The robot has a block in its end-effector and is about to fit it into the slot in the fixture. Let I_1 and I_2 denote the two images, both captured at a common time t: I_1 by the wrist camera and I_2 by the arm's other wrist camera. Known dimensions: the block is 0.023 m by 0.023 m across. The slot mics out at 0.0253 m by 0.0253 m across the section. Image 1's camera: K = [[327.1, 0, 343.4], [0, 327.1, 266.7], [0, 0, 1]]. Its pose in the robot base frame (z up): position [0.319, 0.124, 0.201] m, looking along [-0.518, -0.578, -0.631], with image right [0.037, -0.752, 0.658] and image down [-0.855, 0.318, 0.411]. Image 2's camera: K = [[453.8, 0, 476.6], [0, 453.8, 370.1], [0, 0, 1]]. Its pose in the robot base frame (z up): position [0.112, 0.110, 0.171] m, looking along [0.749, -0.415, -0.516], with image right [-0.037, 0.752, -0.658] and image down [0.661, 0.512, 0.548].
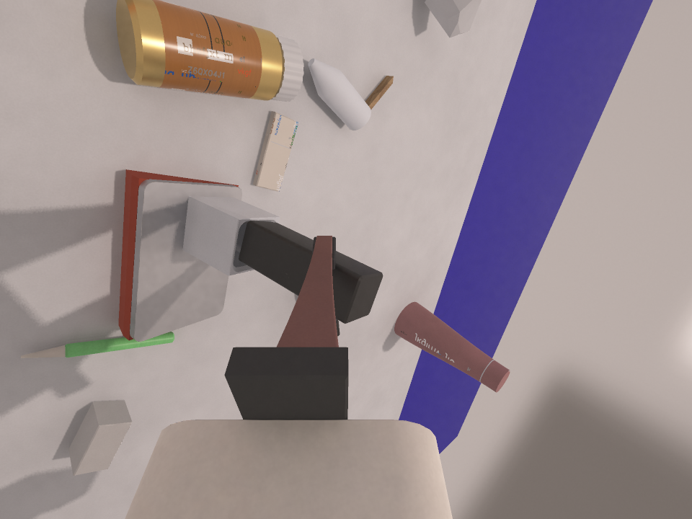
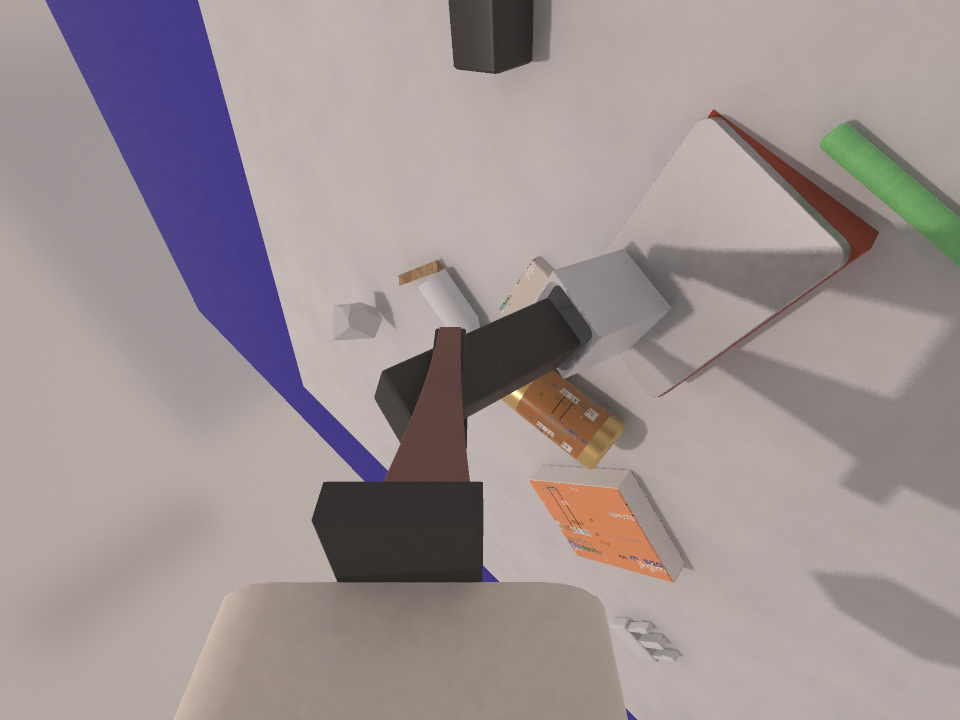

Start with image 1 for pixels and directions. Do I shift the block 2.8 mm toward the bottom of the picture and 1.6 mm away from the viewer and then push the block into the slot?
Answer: Not yet. Swing the block's back end 4° away from the viewer, pivoting on its tip. Turn it 4° anticlockwise, as seen from its back end. Then make that move, and push it straight in.
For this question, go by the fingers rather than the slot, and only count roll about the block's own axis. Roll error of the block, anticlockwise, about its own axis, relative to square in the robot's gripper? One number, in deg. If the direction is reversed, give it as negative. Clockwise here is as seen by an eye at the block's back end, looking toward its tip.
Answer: -30
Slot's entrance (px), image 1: [255, 245]
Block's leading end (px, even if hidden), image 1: [258, 240]
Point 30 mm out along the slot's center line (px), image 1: [297, 265]
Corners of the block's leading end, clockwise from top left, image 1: [247, 221], [276, 223], [267, 257], [238, 259]
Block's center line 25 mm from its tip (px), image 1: [290, 257]
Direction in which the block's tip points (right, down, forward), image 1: [-0.79, -0.39, 0.47]
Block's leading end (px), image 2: [552, 333]
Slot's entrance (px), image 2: [557, 327]
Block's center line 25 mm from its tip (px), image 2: [504, 357]
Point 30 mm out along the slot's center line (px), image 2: [495, 351]
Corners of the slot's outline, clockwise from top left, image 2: [553, 282], [591, 335], [562, 369], [529, 320]
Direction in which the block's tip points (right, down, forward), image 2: [0.79, -0.39, 0.47]
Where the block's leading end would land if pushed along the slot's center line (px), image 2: [555, 332]
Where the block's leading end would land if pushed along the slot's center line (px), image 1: [256, 240]
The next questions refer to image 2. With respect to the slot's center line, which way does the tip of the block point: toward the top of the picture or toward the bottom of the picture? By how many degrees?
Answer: 4° up
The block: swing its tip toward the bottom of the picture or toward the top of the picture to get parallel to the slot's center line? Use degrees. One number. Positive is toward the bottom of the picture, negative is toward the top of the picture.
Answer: 4
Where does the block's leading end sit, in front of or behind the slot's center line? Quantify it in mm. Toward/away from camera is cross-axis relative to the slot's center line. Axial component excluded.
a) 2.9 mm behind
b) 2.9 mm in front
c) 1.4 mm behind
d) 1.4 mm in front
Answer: a
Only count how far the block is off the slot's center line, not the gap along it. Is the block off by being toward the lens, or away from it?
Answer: Away from the lens, 2.9 mm.
